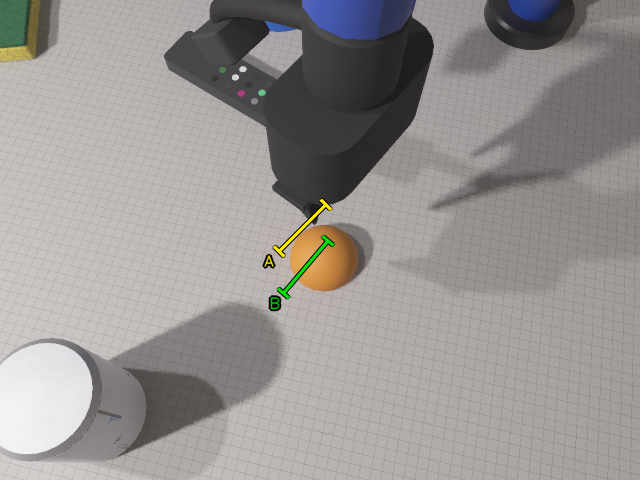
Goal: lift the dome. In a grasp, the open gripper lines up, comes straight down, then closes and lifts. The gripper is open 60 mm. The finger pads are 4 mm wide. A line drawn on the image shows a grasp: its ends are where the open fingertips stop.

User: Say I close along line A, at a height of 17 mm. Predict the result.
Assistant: The fingers miss it, and close on air.

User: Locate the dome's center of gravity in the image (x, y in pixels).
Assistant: [324, 254]
